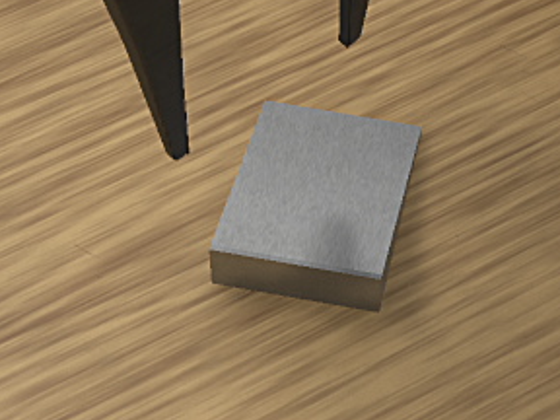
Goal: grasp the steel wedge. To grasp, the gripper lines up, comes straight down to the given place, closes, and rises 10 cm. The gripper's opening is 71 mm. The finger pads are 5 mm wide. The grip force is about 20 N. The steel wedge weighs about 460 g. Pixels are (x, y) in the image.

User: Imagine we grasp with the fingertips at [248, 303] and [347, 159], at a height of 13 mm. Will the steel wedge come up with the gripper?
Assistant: No
